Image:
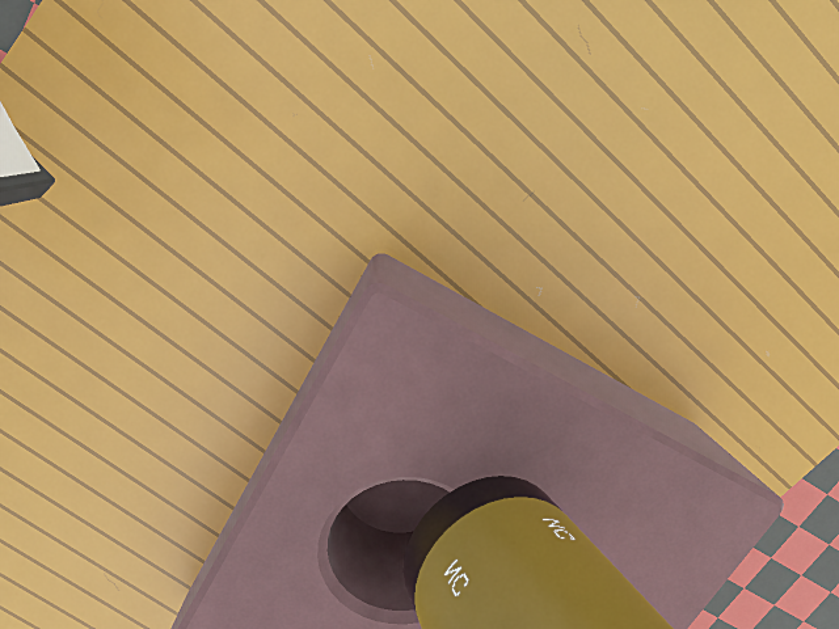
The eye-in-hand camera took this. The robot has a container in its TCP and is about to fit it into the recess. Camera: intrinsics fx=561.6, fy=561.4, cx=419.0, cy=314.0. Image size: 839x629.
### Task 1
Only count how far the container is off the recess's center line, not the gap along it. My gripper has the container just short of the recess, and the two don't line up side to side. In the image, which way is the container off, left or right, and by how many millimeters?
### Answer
Right, 16 mm
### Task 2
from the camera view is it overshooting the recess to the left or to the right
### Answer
to the right
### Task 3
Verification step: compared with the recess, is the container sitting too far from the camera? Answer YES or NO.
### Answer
NO
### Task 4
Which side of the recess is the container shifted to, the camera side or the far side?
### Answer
The camera side, 10 mm.
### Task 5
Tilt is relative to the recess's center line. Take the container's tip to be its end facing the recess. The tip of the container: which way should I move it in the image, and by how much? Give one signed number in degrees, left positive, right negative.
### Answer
-14°
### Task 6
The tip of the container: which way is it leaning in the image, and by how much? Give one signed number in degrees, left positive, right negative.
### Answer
14°
